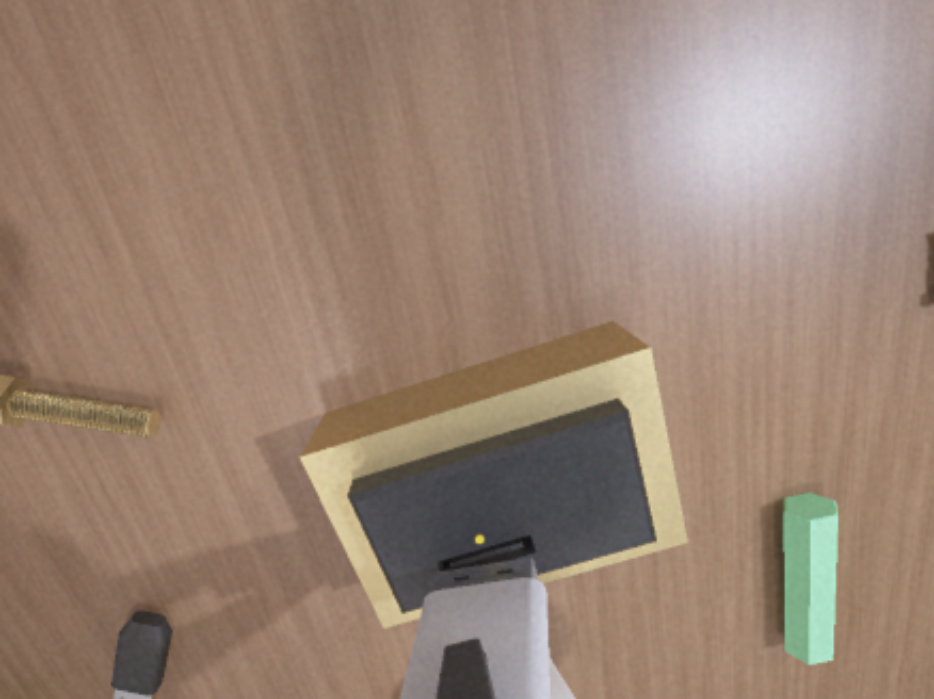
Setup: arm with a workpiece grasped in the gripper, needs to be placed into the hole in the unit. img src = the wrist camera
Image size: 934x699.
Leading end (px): (486, 572)
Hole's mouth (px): (486, 557)
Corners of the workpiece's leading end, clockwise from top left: (437, 571), (532, 556), (537, 572), (443, 586)
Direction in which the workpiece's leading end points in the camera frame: [0.10, -0.43, 0.90]
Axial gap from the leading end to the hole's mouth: 3.9 mm
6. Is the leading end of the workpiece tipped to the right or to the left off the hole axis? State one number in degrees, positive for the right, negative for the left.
+8
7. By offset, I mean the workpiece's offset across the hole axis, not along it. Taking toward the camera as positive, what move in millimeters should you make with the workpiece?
1.3 mm
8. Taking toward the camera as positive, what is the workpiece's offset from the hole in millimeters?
-1.3 mm
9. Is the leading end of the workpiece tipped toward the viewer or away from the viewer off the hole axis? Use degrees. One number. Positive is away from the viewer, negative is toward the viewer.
-2
